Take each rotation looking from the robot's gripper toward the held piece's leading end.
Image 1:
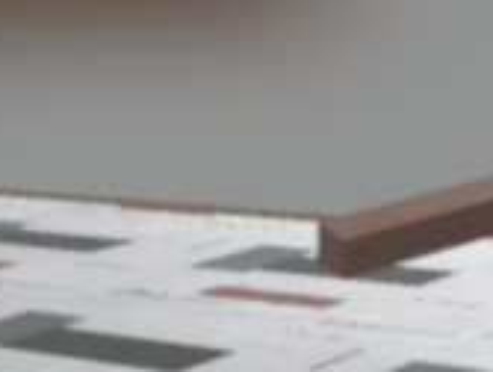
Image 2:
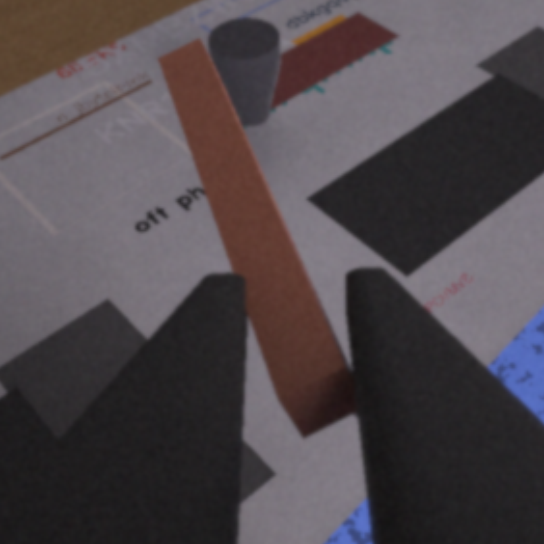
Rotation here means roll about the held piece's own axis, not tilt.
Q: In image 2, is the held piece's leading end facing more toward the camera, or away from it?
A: Away

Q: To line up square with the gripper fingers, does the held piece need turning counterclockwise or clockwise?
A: Clockwise

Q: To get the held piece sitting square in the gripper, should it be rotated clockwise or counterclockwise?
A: Clockwise
